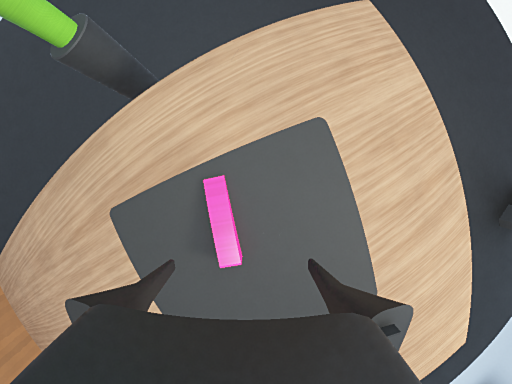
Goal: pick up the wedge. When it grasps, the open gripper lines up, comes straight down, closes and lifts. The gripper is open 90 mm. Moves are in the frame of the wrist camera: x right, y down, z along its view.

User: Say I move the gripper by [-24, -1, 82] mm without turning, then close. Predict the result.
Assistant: The fingers miss it, and close on air.

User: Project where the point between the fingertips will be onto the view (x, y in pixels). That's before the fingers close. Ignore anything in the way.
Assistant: [222, 238]

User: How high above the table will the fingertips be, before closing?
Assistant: 22 mm
